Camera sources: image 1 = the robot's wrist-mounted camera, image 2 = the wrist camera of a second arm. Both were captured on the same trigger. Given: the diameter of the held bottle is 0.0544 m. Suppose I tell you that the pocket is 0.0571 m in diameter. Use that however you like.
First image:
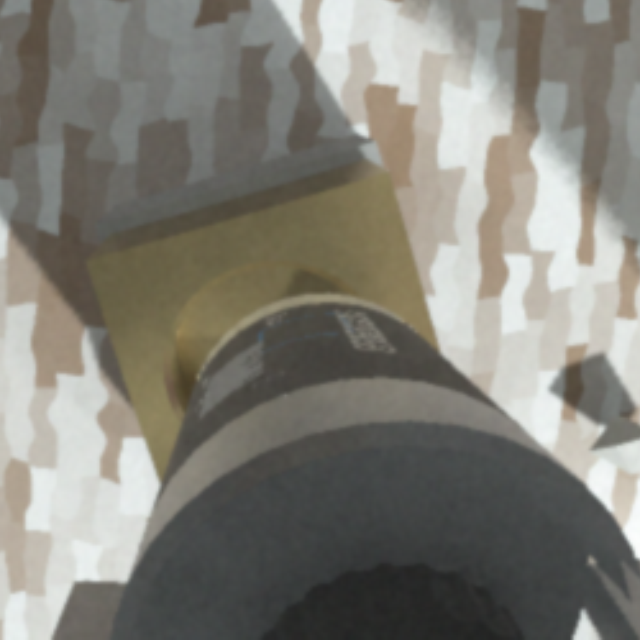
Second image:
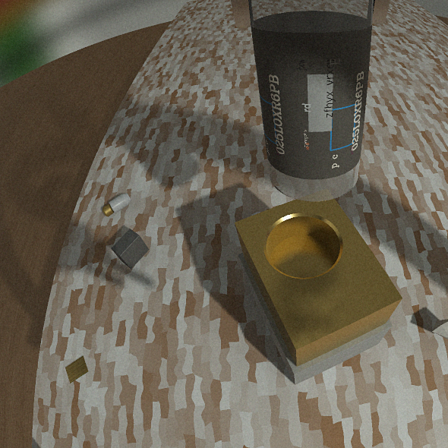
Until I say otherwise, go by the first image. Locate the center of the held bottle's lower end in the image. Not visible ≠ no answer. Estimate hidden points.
(320, 419)

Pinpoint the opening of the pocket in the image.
(276, 369)

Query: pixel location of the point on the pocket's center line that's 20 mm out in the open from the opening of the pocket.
(278, 391)

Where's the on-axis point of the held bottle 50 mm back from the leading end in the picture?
(338, 488)

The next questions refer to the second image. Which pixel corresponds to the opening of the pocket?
(303, 243)

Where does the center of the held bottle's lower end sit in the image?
(313, 174)

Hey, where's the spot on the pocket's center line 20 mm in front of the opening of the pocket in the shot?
(303, 228)

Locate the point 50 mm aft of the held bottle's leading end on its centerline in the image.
(313, 102)

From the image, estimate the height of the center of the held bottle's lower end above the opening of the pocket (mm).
65 mm

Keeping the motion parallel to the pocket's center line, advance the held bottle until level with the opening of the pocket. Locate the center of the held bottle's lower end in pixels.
(311, 234)

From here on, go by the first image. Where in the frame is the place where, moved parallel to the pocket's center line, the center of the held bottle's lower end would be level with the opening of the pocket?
(304, 343)

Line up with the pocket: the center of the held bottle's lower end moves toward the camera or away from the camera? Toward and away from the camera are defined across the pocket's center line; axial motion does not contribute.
away

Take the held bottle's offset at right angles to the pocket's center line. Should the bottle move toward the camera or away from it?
away

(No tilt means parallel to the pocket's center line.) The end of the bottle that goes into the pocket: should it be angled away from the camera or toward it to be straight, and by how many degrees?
Toward the camera, 6°
